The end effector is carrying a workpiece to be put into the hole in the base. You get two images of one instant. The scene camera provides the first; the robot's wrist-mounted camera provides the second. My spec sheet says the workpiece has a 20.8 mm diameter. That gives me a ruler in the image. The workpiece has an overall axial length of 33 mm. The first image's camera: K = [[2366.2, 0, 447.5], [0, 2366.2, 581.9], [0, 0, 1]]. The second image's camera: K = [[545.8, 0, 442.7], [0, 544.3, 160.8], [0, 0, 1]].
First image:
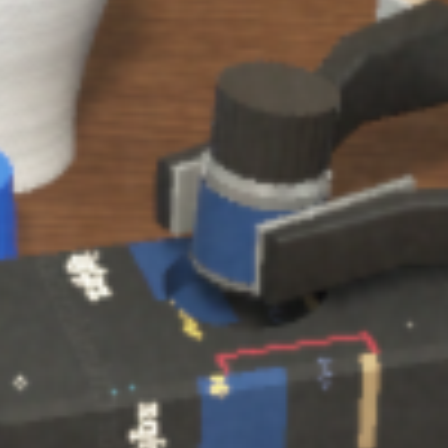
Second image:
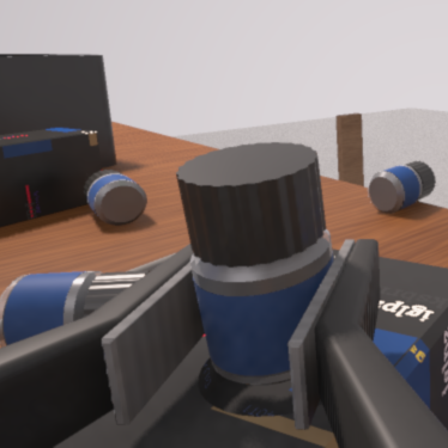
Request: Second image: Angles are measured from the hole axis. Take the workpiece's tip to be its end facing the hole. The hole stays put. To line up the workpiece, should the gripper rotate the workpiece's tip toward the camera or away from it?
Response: Rotate the tip 6° toward the camera.
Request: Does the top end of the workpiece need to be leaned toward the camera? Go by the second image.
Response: No
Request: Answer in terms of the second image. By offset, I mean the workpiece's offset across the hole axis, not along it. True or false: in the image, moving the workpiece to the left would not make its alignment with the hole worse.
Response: False
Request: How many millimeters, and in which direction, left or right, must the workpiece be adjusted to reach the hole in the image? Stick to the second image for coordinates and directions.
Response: 1.1 mm, right
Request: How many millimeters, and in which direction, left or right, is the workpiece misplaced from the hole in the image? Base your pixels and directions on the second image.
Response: 1.1 mm, left
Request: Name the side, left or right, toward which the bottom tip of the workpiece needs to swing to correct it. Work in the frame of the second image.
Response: left
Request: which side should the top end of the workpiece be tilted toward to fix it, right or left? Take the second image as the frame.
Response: right
